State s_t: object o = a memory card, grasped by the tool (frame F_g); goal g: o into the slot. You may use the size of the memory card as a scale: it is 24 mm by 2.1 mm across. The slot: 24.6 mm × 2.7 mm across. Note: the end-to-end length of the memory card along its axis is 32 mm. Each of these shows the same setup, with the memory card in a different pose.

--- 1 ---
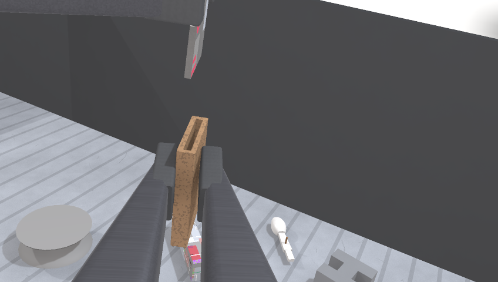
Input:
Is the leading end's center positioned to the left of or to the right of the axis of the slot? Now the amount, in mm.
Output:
Left, 2 mm
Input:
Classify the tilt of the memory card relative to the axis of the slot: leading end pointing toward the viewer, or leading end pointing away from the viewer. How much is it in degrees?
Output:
0°
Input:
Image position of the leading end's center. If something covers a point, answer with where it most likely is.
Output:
(193, 66)
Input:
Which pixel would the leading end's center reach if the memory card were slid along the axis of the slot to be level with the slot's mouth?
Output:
(188, 132)

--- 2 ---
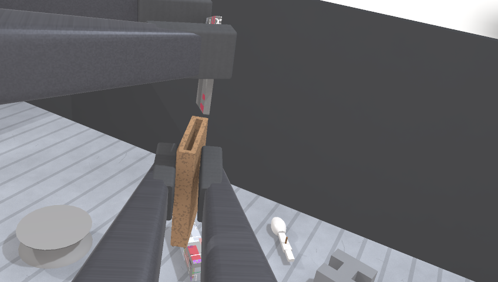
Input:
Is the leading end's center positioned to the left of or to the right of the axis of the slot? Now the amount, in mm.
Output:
Right, 2 mm
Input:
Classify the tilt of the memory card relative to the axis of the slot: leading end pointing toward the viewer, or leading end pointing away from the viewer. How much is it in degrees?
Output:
Toward, 17°
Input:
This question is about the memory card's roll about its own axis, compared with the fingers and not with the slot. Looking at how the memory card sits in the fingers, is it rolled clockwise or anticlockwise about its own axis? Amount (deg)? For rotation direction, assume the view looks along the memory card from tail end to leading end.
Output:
Clockwise, 8°
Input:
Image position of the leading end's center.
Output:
(202, 108)
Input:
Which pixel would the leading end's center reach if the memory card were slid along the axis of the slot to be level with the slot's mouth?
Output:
(199, 134)

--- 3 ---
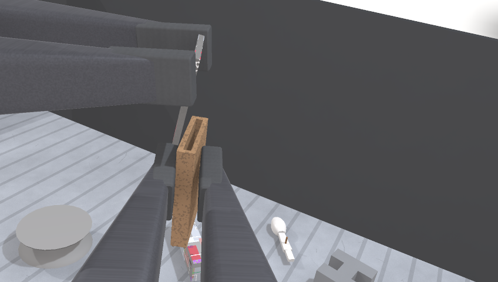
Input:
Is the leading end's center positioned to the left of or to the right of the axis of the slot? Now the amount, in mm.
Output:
Left, 6 mm
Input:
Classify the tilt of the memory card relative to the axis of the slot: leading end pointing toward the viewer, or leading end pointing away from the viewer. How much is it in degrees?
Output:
Away, 2°
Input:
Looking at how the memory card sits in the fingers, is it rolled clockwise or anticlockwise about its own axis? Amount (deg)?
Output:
Anticlockwise, 7°
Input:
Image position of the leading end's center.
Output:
(178, 128)
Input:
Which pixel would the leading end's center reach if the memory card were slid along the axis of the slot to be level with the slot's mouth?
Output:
(178, 134)

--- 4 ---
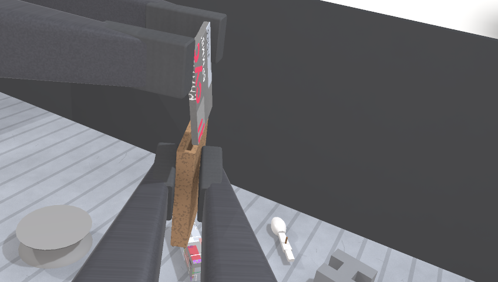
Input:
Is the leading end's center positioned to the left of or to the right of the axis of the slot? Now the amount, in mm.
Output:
Right, 3 mm
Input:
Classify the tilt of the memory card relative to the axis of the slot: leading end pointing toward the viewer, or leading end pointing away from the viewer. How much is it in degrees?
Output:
Away, 7°
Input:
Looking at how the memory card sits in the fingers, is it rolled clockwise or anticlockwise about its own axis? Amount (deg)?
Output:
Anticlockwise, 6°
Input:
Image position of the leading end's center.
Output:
(202, 124)
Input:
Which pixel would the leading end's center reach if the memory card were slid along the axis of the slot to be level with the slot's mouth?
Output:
(200, 147)

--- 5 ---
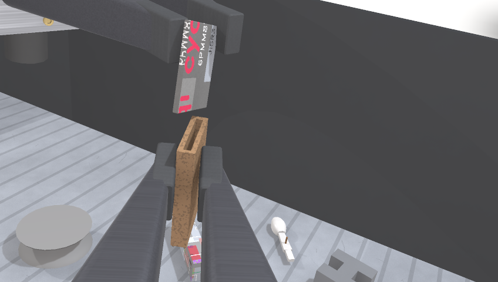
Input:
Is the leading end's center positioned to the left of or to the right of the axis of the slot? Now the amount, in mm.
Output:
Left, 2 mm
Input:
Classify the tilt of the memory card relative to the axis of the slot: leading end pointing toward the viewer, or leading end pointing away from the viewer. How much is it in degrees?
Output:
Toward, 16°
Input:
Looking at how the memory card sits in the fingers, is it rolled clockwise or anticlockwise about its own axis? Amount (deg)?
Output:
Anticlockwise, 26°
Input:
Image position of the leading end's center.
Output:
(190, 109)
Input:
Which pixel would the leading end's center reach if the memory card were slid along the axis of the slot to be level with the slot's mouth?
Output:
(189, 125)
